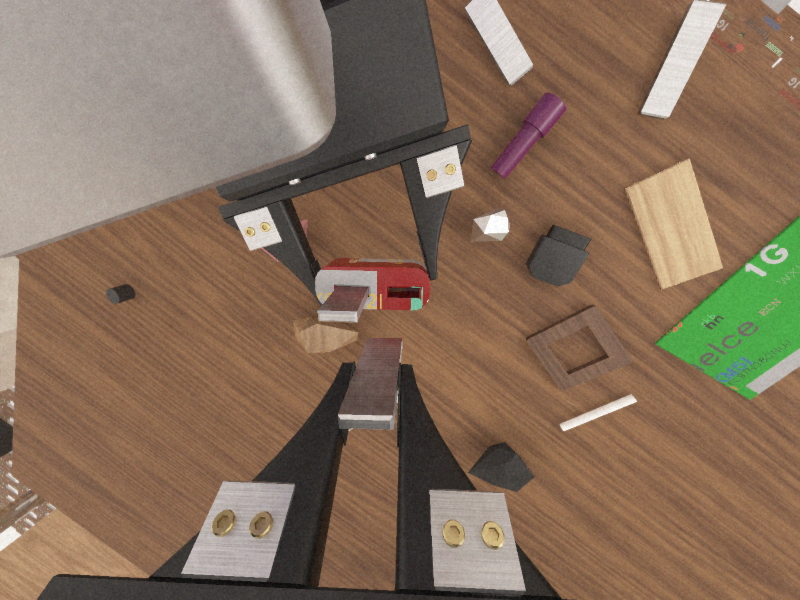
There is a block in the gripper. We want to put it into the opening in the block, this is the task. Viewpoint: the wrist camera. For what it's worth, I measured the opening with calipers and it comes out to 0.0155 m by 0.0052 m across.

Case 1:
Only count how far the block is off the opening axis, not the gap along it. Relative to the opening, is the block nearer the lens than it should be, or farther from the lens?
Farther

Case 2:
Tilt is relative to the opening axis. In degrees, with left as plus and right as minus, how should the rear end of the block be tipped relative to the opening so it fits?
-2°

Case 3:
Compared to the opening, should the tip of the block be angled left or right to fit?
Left.

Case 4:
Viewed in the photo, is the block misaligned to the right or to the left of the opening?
Left

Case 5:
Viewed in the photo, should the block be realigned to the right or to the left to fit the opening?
Right
